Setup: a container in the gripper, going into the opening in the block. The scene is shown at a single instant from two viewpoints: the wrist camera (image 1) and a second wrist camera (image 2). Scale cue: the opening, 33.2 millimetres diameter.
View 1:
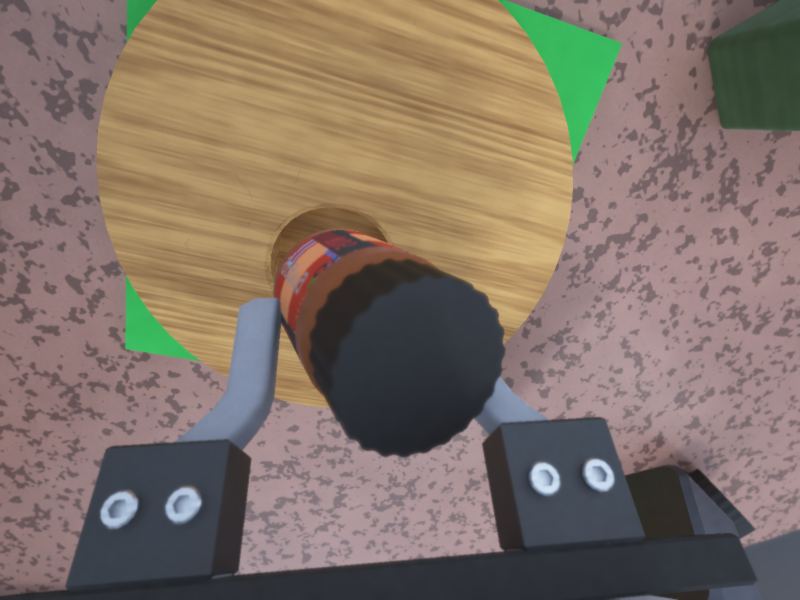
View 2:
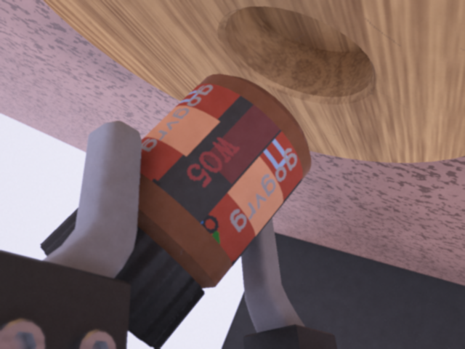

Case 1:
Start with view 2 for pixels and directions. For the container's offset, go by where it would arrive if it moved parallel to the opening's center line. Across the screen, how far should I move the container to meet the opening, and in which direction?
1.8 mm to the right

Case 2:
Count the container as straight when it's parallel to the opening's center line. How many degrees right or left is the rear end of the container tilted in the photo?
17.5° left.

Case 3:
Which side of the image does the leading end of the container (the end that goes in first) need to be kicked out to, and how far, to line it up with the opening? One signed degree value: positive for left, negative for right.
17.5°

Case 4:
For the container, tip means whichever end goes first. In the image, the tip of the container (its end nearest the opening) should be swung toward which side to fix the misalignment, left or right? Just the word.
left

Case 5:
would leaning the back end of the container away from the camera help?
yes
